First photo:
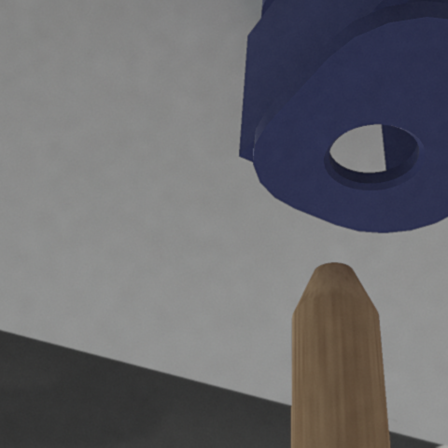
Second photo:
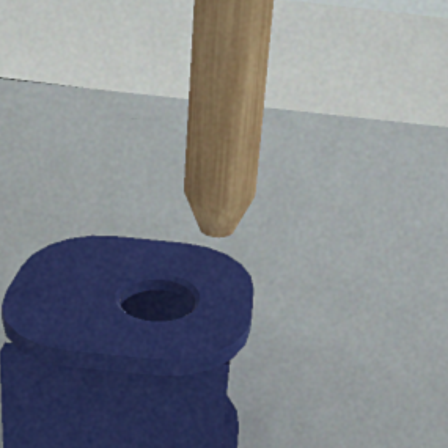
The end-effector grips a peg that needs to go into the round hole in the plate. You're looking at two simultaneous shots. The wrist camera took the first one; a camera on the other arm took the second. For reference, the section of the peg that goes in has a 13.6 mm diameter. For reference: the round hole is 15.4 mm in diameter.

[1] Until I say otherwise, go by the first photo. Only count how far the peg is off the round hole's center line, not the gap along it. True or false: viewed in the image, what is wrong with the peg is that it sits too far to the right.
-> False
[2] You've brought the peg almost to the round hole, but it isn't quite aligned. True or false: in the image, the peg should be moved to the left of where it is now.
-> False
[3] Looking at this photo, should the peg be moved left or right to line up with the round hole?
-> It should be moved right.
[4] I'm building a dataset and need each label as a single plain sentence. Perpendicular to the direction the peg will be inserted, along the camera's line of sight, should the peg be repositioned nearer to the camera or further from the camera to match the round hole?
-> It should be repositioned nearer to the camera.
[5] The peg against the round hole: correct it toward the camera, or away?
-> toward the camera
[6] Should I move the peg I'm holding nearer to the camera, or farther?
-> I should move it nearer.
